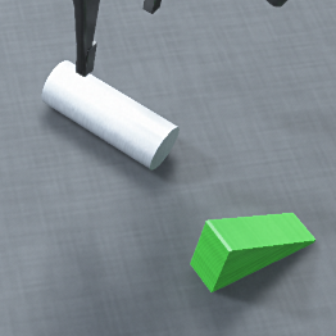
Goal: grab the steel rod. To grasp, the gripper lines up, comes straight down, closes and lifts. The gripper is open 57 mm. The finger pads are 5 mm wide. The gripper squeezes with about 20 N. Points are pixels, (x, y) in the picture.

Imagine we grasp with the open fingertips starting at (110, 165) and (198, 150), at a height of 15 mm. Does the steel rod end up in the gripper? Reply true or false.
false
